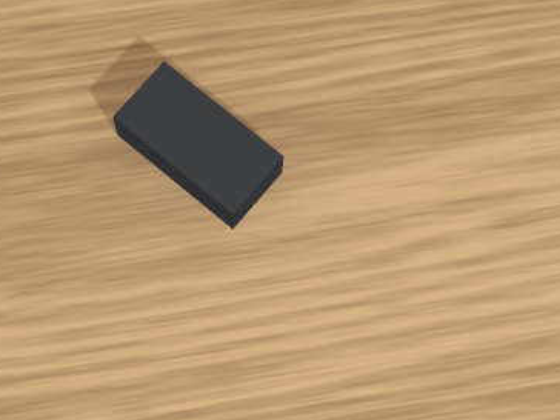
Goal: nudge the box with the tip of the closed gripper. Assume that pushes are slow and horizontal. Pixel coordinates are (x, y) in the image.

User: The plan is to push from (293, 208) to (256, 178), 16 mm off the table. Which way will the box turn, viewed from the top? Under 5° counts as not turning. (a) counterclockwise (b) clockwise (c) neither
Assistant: c
